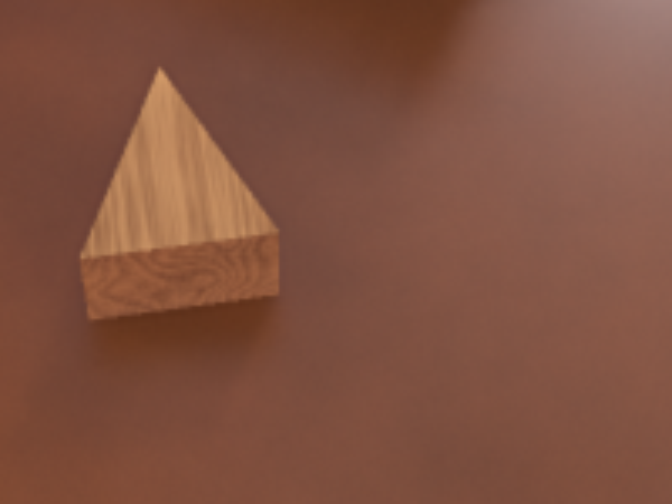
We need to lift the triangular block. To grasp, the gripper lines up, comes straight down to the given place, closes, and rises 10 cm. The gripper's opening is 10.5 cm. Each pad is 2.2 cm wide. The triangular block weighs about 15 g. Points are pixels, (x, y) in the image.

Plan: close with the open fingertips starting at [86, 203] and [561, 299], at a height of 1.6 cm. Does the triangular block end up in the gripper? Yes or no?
Yes
